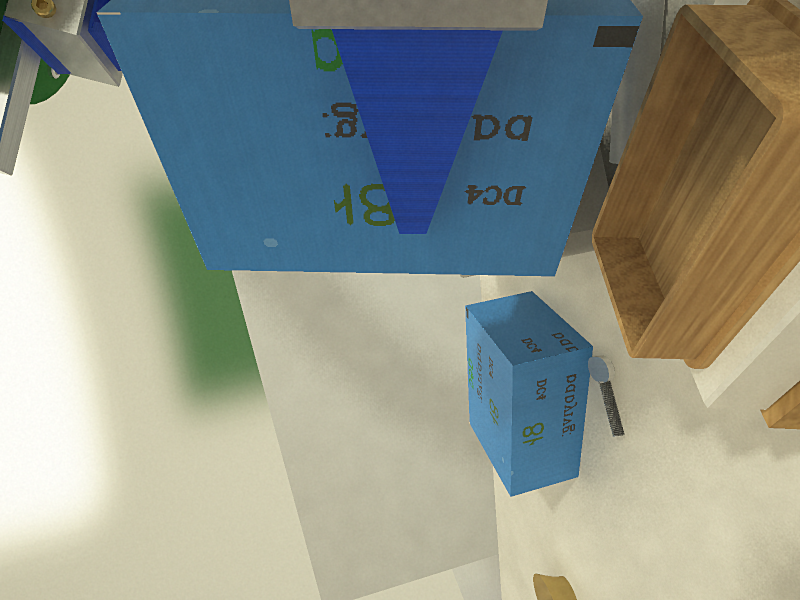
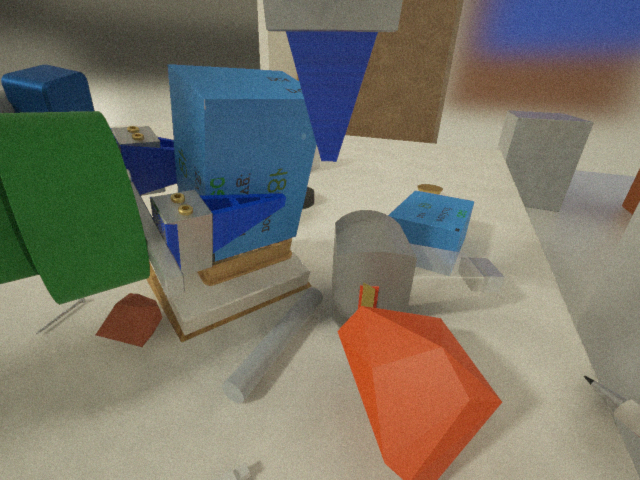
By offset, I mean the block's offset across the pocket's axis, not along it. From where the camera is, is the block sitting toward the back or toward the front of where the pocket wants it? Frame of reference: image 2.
front
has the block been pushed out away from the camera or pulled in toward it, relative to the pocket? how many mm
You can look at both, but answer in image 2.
pulled in toward the camera, 16.7 mm
